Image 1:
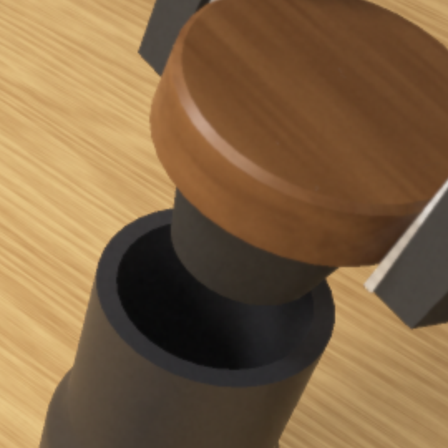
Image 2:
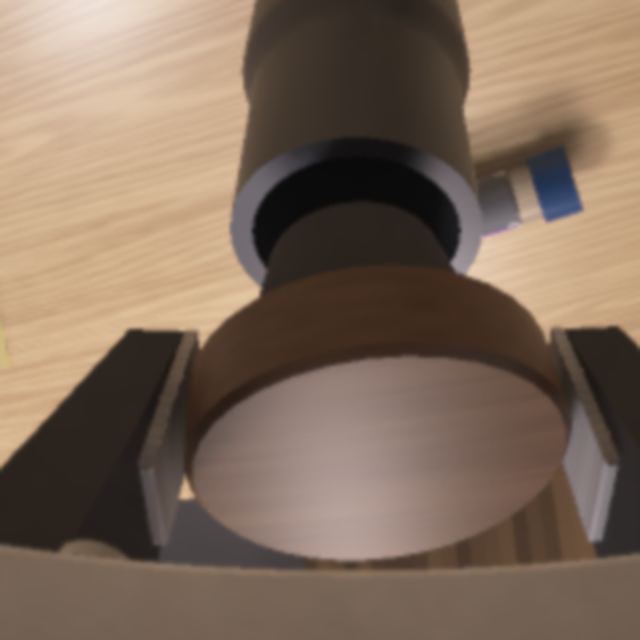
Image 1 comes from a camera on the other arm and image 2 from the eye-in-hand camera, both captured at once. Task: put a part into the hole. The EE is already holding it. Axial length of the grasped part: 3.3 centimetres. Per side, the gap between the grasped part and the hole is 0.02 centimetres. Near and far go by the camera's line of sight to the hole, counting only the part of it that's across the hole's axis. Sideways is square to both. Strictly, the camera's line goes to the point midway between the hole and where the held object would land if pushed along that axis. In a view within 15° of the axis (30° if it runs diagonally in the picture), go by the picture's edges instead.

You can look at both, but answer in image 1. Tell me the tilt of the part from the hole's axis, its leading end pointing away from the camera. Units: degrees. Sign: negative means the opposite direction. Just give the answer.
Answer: 0.8
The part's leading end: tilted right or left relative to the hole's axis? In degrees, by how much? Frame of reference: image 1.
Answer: 5.8° left
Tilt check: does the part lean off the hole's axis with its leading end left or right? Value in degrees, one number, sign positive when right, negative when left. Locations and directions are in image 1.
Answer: -5.8
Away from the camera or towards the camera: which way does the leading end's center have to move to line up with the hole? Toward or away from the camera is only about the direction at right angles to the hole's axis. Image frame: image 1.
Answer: Towards
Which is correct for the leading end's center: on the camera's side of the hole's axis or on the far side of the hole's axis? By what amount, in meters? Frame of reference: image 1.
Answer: 0.0027 m to the far side
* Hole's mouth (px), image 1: (214,291)
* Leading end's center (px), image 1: (246,243)
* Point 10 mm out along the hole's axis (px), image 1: (229,249)
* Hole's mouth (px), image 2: (356,238)
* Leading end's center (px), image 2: (355,269)
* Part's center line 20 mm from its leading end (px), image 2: (370,384)
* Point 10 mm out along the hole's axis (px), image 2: (356,288)
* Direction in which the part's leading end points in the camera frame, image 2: [-0.09, -0.55, 0.83]
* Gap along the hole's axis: 0.0094 m
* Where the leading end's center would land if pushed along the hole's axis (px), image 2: (355,221)
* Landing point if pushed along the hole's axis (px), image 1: (230,283)
